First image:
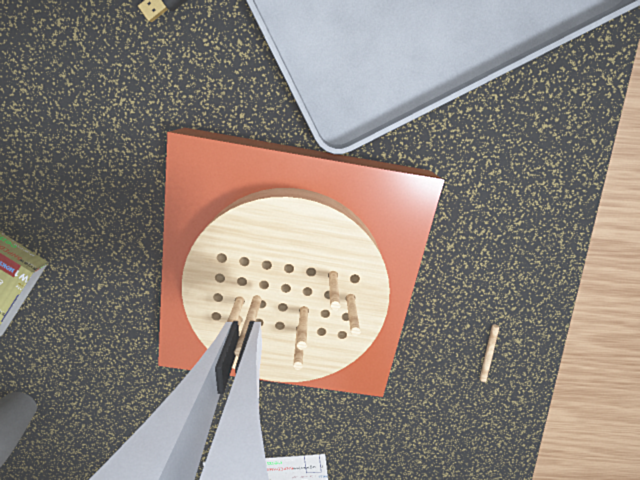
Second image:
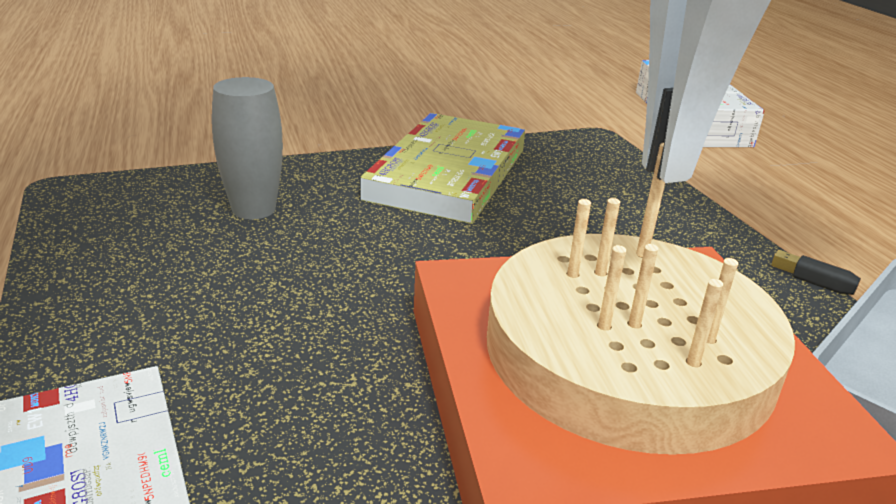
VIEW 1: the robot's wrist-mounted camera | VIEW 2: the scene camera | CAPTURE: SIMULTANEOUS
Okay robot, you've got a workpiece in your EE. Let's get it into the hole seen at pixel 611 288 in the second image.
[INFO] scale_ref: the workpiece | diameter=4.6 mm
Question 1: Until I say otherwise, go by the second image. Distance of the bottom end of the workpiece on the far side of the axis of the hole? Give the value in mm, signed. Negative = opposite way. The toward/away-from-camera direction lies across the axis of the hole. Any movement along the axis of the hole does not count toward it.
6.4
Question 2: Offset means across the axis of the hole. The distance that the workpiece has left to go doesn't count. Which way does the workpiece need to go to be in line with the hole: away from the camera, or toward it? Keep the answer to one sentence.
It needs to go toward the camera.
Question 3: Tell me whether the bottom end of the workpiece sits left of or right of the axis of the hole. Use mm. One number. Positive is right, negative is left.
8.8
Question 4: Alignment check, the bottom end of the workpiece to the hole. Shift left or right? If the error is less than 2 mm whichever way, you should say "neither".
left
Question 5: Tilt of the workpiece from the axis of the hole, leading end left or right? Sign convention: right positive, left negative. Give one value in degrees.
-1
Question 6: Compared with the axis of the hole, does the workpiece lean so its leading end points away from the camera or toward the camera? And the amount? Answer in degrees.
toward, 1°
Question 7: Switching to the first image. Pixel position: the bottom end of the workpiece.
(257, 298)
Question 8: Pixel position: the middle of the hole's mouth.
(261, 304)
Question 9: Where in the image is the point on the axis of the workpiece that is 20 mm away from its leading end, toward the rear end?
(250, 319)
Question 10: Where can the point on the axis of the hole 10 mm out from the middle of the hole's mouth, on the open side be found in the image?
(258, 313)
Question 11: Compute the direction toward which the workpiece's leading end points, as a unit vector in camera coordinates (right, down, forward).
[0.00, -0.33, 0.94]
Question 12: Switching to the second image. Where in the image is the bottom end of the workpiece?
(641, 254)
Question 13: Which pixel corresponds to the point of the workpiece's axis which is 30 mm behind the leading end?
(658, 184)
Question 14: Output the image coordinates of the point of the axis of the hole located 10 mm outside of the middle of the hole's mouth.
(615, 267)
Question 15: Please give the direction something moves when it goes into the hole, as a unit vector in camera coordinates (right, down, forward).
[-0.06, 0.86, 0.51]
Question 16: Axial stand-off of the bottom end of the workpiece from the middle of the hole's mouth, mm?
14.0 mm
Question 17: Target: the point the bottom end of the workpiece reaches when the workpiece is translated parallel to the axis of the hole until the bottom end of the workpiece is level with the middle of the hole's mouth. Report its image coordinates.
(635, 285)
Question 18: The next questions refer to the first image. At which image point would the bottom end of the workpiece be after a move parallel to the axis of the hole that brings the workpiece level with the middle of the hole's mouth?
(260, 286)
